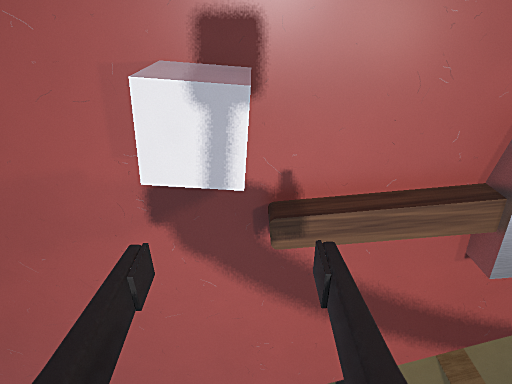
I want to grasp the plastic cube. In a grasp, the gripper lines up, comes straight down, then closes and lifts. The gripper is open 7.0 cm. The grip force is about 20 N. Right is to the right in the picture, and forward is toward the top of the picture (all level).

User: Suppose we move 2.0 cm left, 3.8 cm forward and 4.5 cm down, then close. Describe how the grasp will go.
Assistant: The fingers miss it, and close on air.
